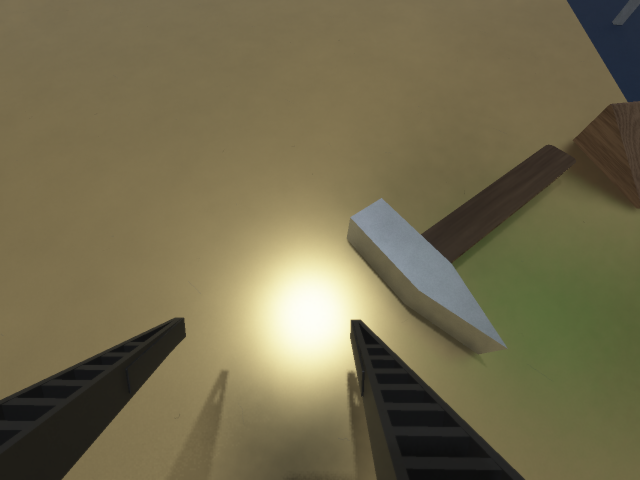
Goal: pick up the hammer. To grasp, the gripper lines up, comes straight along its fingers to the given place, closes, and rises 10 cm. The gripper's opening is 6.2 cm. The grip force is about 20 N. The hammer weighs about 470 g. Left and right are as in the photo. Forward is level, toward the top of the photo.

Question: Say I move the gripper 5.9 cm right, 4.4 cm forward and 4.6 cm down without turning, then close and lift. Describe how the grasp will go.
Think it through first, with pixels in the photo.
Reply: Open fingertips: (333, 268) and (433, 269)
Their height above the table: 1.1 cm
Way in: a finger hits the hammer at (452, 288).
Answer: A finger hits the hammer on the way in.
